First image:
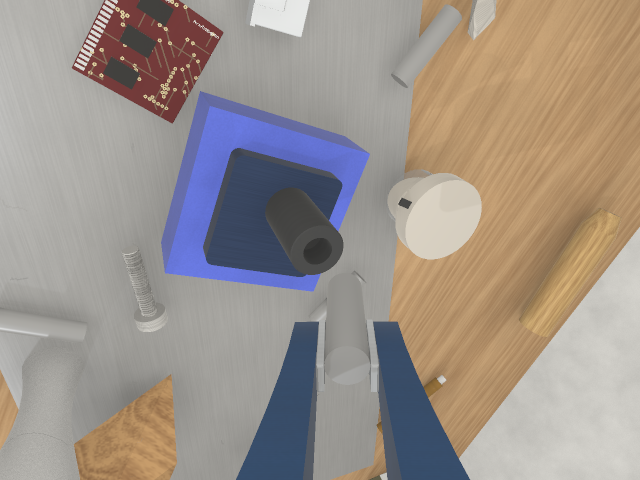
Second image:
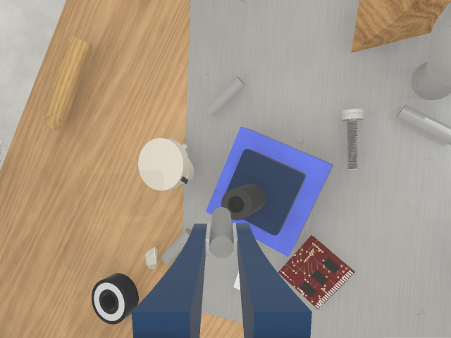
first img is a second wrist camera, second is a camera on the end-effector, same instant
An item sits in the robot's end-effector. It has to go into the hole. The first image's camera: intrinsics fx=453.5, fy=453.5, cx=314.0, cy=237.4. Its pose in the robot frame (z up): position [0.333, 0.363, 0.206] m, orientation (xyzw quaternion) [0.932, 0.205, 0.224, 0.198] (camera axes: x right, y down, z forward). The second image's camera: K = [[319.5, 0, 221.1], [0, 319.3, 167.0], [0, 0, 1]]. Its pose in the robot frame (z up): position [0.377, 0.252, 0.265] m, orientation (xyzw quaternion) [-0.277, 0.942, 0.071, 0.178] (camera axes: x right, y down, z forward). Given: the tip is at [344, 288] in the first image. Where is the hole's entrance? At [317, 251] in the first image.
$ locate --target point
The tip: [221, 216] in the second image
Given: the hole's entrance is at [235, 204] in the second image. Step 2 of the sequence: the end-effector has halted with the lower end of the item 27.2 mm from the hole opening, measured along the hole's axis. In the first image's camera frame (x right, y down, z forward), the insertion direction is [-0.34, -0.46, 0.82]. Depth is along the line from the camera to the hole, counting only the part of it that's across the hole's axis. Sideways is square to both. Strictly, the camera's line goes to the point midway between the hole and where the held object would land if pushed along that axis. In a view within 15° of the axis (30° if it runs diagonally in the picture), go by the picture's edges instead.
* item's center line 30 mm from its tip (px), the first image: [346, 344]
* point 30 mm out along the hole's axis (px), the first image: [351, 299]
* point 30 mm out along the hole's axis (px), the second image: [217, 212]
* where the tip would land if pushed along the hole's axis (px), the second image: [237, 208]
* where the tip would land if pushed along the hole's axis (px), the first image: [314, 246]

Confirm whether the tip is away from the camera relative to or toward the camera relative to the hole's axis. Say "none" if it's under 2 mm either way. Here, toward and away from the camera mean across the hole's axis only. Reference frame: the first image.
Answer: toward

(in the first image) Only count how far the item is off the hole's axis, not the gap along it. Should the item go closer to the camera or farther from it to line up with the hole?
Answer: Farther

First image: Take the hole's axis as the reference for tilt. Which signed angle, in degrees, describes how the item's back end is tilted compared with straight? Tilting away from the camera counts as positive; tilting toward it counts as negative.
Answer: -19.4°

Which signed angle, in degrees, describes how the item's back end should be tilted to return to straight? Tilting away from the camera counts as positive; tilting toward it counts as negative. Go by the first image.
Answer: +19.4°
